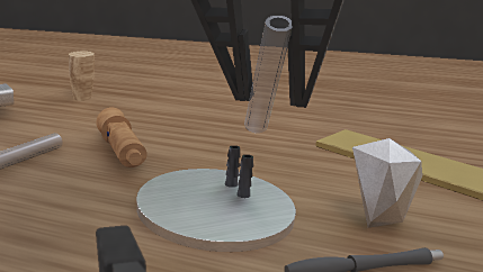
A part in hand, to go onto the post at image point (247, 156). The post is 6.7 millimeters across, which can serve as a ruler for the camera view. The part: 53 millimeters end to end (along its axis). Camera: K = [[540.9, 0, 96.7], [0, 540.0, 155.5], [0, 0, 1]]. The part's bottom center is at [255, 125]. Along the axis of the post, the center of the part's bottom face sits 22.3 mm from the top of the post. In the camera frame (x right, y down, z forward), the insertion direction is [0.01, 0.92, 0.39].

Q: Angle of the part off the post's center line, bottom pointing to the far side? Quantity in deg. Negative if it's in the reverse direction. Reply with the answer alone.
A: 25

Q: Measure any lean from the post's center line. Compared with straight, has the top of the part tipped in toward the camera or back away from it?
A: It has tipped 25 degrees in toward the camera.

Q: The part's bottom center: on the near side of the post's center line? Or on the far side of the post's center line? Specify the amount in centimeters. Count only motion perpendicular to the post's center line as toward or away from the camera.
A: 1.78 cm to the near side

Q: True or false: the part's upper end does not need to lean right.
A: true
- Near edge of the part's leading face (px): [254, 133]
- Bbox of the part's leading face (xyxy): [244, 117, 267, 133]
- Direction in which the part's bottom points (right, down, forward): [0.06, 0.67, 0.74]
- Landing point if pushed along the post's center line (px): [250, 171]
